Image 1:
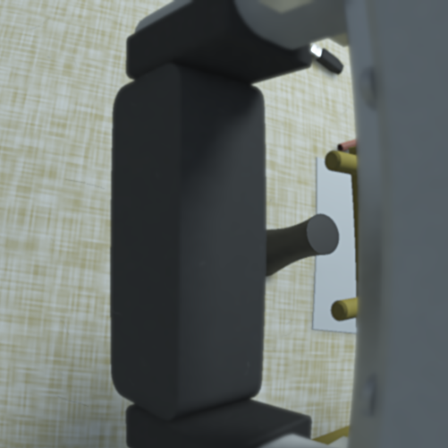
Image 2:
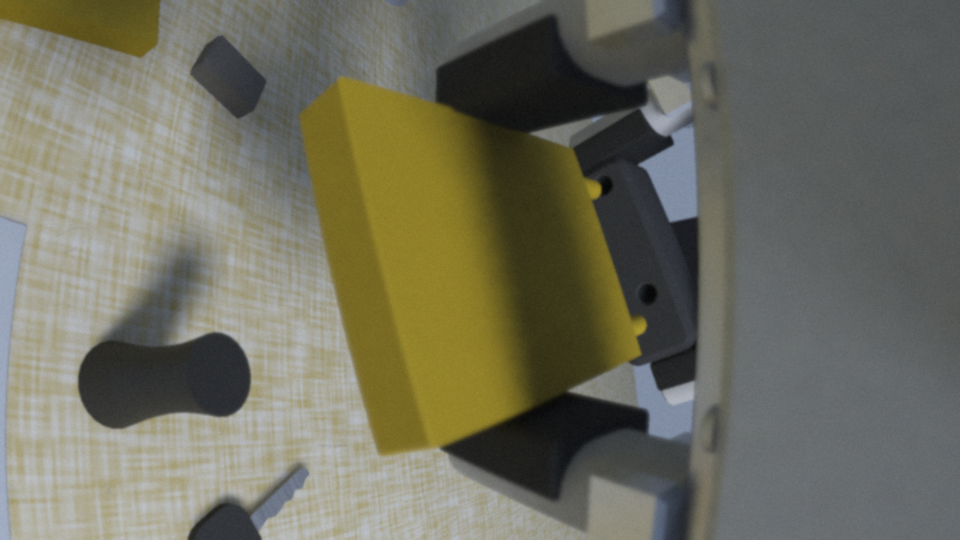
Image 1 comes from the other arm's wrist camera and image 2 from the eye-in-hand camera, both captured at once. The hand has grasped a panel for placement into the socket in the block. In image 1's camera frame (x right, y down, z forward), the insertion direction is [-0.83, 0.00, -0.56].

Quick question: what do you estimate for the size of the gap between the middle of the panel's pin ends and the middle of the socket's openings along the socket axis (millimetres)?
25.6 mm
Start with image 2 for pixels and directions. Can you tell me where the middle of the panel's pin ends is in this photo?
(615, 255)
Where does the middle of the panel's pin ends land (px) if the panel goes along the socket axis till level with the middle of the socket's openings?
(648, 256)
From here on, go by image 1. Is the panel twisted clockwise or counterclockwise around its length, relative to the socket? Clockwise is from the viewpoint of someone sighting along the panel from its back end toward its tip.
clockwise
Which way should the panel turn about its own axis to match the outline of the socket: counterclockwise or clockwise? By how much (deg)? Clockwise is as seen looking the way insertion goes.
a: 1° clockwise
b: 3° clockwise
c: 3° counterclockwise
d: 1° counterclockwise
c
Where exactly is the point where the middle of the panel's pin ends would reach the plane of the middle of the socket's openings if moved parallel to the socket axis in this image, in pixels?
(258, 233)
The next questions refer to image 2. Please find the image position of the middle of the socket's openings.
(624, 238)
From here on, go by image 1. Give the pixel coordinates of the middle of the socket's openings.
(240, 272)
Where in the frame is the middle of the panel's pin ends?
(335, 235)
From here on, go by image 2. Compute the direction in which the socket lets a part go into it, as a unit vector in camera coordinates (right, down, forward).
[0.59, -0.02, 0.81]
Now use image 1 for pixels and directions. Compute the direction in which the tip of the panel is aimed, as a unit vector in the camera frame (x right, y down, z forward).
[-0.82, 0.00, -0.57]
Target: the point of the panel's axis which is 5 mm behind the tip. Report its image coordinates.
(347, 235)
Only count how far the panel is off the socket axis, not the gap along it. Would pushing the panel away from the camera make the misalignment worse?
No
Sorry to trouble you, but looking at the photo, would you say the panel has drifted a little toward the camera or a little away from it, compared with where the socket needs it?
toward
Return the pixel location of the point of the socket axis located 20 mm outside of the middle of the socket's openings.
(304, 268)
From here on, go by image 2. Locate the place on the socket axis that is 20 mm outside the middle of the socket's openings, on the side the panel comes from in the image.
(597, 235)
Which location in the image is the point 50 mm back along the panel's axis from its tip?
(498, 257)
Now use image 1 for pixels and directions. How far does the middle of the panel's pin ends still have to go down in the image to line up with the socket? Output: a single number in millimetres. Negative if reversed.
7.5
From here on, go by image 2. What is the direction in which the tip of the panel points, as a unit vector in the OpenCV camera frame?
[0.60, -0.03, 0.80]
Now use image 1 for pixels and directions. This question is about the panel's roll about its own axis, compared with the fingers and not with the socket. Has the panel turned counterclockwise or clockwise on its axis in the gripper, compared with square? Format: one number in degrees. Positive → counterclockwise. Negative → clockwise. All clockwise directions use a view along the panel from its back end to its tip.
19
